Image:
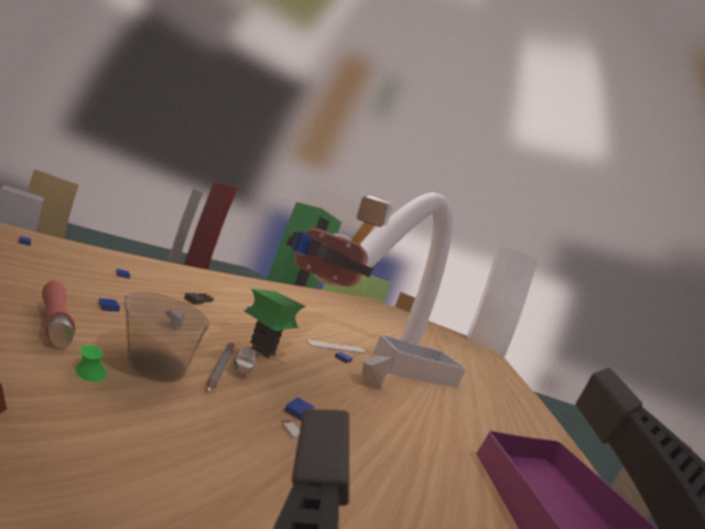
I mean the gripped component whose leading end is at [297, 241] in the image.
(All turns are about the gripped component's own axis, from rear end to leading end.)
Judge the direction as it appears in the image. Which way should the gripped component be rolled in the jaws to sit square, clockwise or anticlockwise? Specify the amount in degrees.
clockwise, 8°
